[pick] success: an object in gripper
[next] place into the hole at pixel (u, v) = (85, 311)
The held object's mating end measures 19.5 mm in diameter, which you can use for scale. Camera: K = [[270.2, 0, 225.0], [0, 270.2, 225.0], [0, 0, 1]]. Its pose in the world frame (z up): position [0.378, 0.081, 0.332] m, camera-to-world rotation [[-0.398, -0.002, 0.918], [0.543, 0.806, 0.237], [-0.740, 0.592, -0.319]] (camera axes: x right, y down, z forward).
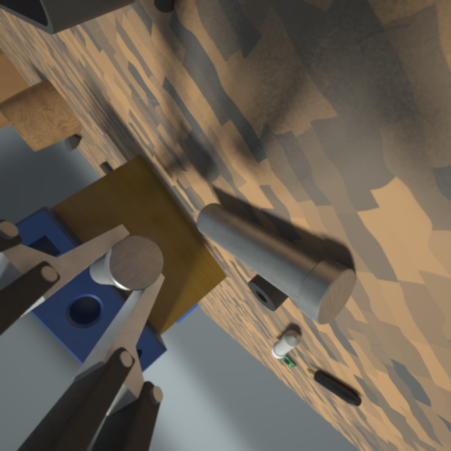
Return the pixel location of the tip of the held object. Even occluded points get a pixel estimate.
(105,269)
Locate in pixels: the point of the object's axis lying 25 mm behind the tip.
(112,267)
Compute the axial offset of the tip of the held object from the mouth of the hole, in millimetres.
11 mm
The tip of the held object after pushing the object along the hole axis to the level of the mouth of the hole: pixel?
(105,267)
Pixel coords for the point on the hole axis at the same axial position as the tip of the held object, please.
(83,316)
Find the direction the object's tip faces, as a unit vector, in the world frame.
[0.97, 0.04, 0.23]
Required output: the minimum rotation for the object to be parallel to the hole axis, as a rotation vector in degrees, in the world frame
[0, 13, -3]
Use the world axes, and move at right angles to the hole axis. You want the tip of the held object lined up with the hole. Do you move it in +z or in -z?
+z
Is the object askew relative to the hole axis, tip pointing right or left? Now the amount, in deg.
left, 9 deg
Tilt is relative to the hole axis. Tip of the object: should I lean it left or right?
Right.
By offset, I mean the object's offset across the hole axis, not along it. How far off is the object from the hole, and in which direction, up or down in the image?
30 mm up
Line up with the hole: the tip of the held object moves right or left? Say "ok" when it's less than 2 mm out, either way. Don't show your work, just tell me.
left
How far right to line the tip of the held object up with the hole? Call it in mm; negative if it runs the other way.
-13
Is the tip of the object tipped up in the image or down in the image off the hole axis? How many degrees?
down, 10 deg
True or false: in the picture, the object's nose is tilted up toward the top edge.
False
